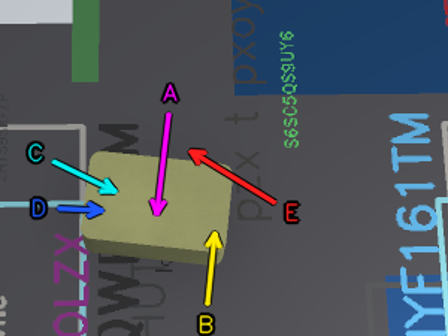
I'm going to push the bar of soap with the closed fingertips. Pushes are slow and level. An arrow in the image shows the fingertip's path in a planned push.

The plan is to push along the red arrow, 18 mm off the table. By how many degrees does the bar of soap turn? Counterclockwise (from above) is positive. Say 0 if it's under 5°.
36
